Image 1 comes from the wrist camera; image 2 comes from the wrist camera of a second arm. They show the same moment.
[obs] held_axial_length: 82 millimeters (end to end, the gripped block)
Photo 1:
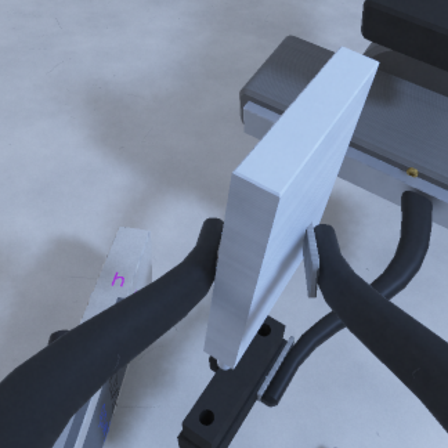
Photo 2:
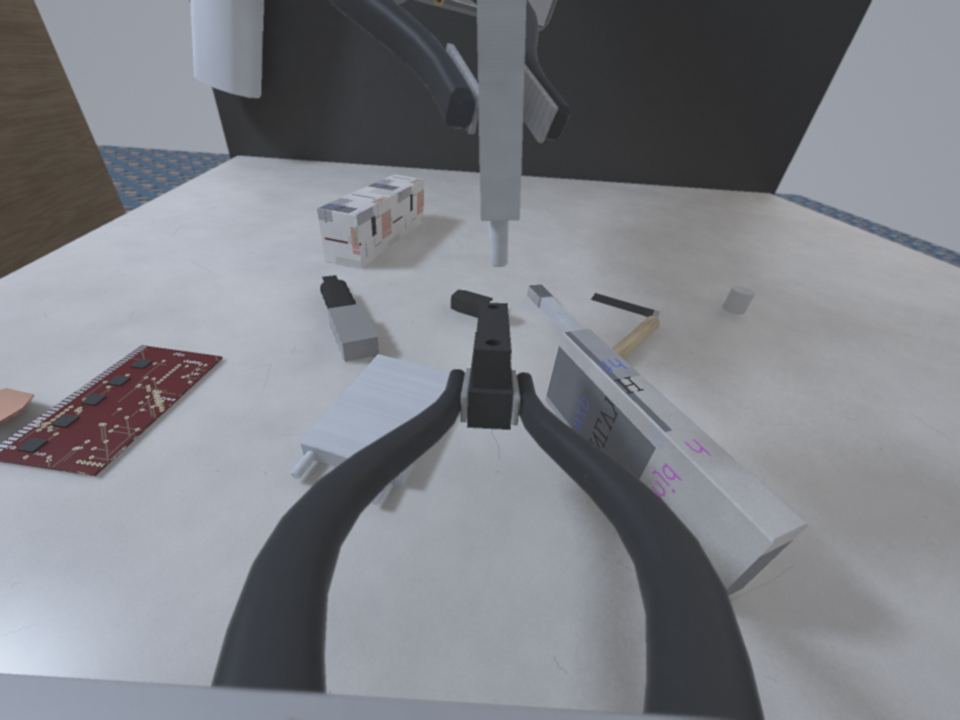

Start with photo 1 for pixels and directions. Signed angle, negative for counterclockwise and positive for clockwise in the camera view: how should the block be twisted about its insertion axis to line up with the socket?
2°
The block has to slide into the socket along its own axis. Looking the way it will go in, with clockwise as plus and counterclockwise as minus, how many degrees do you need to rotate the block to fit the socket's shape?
+2°
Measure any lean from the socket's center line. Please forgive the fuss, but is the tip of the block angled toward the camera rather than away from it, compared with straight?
Yes
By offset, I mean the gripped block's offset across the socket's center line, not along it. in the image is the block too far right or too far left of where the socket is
too far right
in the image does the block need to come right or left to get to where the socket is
left
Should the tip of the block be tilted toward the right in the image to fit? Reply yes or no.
yes
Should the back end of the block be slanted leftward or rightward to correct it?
It should be slanted leftward.
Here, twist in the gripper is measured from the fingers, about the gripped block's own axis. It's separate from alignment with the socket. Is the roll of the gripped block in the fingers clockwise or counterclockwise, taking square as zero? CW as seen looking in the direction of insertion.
Clockwise
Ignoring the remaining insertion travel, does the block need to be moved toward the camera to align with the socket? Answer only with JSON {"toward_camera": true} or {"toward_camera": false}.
{"toward_camera": true}
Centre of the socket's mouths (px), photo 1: (236, 371)
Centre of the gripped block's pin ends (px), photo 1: (255, 315)
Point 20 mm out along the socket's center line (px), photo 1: (239, 346)
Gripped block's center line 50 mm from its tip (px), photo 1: (285, 212)
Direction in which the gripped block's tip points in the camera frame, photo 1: [-0.13, 0.65, 0.75]
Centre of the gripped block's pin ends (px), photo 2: (496, 248)
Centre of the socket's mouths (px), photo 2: (493, 322)
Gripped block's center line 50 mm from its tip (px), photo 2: (497, 37)
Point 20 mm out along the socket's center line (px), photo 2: (496, 265)
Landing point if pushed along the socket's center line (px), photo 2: (492, 331)
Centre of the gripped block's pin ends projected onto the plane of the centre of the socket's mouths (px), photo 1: (250, 351)
